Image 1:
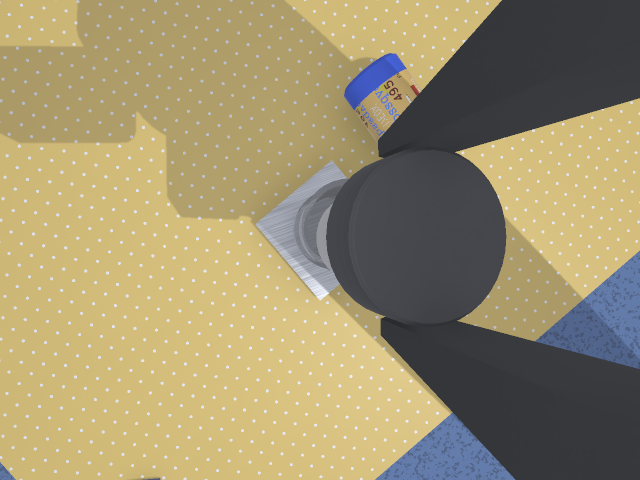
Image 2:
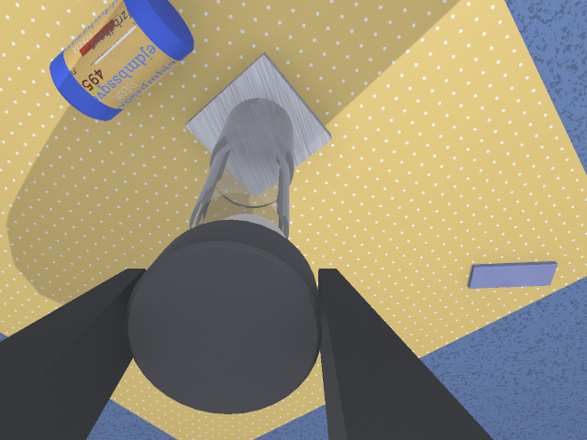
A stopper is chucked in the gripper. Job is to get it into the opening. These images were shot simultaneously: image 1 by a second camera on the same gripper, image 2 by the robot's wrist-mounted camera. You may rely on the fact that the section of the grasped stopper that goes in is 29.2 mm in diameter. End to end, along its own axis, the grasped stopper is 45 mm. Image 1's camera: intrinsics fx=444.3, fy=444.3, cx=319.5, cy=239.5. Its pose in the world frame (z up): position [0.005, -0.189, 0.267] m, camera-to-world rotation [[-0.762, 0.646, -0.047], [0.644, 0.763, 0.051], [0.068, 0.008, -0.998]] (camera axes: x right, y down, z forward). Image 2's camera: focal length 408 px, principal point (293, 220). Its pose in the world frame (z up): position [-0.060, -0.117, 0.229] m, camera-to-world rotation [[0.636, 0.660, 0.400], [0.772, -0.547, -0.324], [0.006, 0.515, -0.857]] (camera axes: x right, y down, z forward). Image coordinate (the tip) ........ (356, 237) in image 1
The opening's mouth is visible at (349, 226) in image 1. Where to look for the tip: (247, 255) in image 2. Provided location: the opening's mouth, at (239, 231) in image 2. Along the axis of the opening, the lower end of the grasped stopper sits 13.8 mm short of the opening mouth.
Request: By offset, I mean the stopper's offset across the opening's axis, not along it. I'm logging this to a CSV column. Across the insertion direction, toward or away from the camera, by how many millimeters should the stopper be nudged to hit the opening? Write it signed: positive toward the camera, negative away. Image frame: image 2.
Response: -0.9

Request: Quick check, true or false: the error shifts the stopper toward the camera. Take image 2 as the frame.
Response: True

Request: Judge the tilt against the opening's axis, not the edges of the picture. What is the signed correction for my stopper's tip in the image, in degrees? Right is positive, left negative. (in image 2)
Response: -3°

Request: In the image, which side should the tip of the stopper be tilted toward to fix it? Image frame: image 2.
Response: Left

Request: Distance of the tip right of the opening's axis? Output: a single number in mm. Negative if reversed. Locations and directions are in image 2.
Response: +3.8

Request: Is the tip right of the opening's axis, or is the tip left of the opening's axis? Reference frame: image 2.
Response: Right

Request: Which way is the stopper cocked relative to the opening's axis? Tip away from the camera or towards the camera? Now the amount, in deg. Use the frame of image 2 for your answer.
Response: 14° away
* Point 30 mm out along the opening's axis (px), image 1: (363, 224)
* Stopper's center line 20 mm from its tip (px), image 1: (384, 237)
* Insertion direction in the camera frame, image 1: [-0.07, -0.01, 1.00]
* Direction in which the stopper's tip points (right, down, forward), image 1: [-0.31, 0.00, 0.95]
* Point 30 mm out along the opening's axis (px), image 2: (227, 289)
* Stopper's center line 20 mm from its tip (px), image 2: (239, 282)
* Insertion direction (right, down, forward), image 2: [-0.01, -0.51, 0.86]
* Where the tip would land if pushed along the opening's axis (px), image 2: (250, 231)
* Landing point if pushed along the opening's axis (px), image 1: (350, 237)

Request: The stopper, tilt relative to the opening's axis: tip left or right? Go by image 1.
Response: Left

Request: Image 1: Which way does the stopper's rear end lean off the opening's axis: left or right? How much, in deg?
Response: 14° right
